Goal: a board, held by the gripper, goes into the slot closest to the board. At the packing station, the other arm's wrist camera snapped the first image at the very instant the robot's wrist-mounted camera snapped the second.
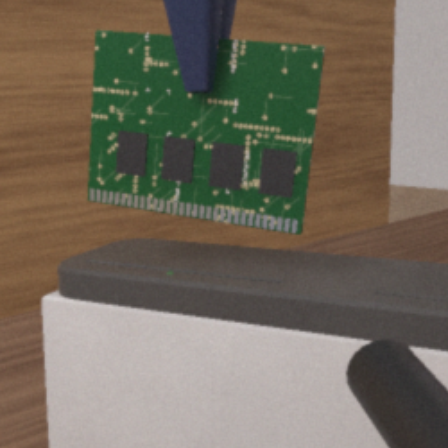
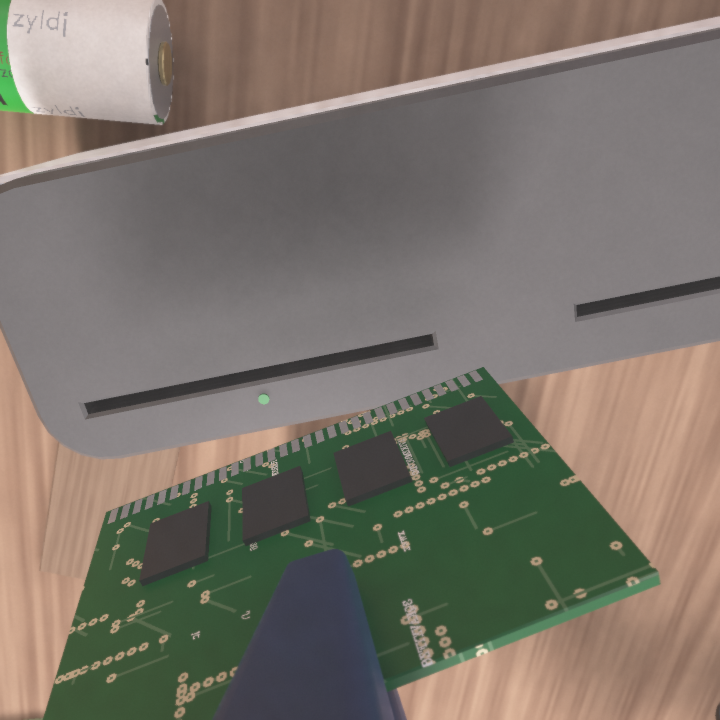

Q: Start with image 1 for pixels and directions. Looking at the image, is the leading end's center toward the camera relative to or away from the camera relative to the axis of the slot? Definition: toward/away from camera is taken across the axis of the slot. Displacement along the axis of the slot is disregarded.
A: Toward

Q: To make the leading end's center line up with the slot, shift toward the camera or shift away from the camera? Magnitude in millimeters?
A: Away, 7.9 mm

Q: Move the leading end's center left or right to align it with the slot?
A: Left

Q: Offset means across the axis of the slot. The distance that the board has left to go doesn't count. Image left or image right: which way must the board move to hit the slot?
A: Image left

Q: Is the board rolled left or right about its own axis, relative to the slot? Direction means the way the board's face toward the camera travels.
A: Right

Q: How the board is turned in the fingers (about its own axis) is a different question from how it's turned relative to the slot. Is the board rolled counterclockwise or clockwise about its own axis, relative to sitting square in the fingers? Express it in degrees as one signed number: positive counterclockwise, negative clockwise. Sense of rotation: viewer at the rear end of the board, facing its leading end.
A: 0

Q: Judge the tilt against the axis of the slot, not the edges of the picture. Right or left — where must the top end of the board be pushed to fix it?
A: It must be pushed to the left.

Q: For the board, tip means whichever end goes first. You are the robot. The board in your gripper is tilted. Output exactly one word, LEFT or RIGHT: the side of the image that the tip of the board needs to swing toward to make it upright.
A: RIGHT

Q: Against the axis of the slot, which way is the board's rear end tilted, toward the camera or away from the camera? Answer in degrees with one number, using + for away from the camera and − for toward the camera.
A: -5

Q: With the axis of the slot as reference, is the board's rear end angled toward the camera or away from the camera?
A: Toward
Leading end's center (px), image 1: (189, 216)
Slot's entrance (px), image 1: (177, 270)
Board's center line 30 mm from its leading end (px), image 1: (198, 110)
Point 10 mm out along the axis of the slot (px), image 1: (177, 237)
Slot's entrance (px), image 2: (257, 375)
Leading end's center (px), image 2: (297, 442)
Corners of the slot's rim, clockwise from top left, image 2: (85, 404), (430, 335), (432, 347), (89, 415)
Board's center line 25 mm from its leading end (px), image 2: (313, 540)
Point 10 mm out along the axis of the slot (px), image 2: (251, 399)
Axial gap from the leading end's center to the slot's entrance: 17.5 mm
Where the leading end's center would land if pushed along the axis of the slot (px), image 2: (301, 395)
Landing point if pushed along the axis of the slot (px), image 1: (190, 276)

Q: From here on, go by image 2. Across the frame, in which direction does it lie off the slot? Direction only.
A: right

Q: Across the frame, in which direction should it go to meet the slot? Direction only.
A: left

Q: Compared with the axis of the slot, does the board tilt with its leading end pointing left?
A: Yes

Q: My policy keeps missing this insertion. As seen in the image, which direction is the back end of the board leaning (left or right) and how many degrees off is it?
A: Right, 7 degrees
